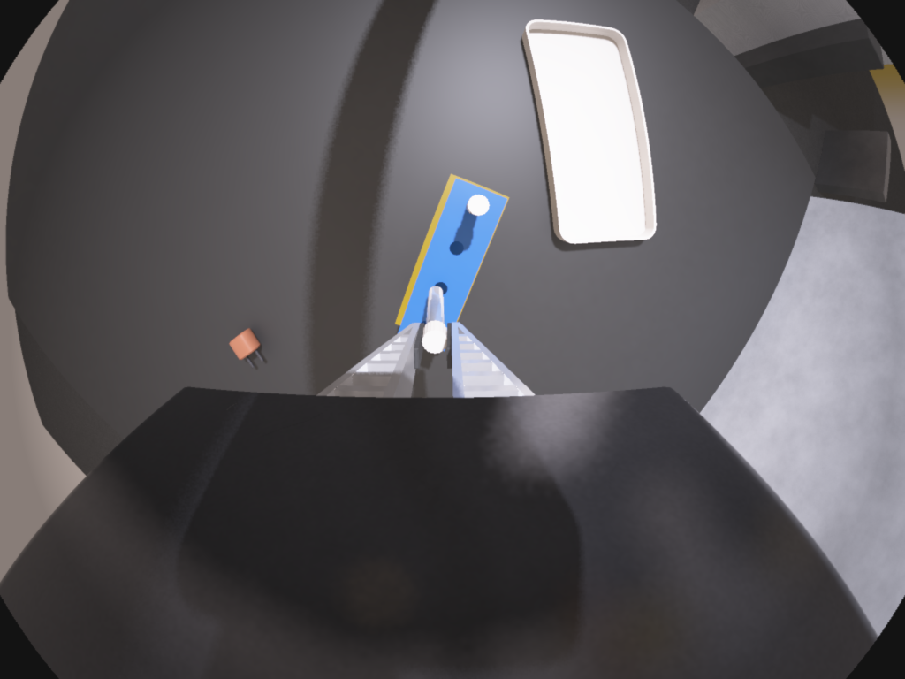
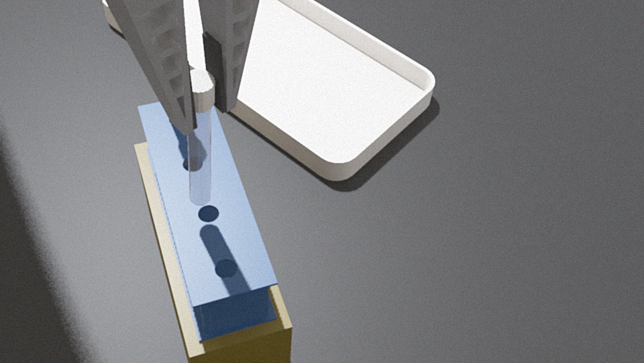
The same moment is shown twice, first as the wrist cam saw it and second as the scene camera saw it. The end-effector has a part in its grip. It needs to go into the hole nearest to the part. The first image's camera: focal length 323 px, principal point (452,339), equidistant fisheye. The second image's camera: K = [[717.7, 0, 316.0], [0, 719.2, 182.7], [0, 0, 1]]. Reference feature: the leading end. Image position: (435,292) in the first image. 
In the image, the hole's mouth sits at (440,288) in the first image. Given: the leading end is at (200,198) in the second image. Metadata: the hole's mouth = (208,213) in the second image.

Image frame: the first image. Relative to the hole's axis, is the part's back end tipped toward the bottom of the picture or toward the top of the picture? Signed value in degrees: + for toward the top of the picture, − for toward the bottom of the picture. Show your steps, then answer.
Leading end at (435,292)
50 mm back along its center line: (435,322)
If it were straight, that would be at (431,315)
The difference has a component of 6.2 px toward the bottom of the picture
At about 1.9 px/mm, that's 6.2 / 1.9 = 3.3 mm
Its back end leans asin(3.3 / 50) = 4° that way, so its leading end points toward the top of the picture
So: -4
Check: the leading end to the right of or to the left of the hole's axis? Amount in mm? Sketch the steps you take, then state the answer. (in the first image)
Leading end at (435,292), hole at (440,288)
Gap along the axis ≈ 13.5 mm
Pushed straight in, it lands at (436,287)
Its miss has a component of 4.1 px to the left
Scale that way ≈ 1.46 px/mm
Offset = 4.1 / 1.46 = 2.8 mm
So: Left, 2.8 mm
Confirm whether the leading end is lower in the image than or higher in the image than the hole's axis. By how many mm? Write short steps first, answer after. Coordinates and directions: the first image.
Leading end at (435,292), hole at (440,288)
Gap along the axis ≈ 13.5 mm
Pushed straight in, it lands at (436,287)
Its miss has a component of 0.9 px toward the top of the picture
Scale that way ≈ 1.42 px/mm
Offset = 0.9 / 1.42 = 0.6 mm
So: Higher, 0.6 mm
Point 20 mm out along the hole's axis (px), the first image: (439,295)
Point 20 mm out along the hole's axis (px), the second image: (205,186)
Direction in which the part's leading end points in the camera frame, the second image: [-0.12, 0.58, 0.80]
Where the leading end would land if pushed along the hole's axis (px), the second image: (202,215)
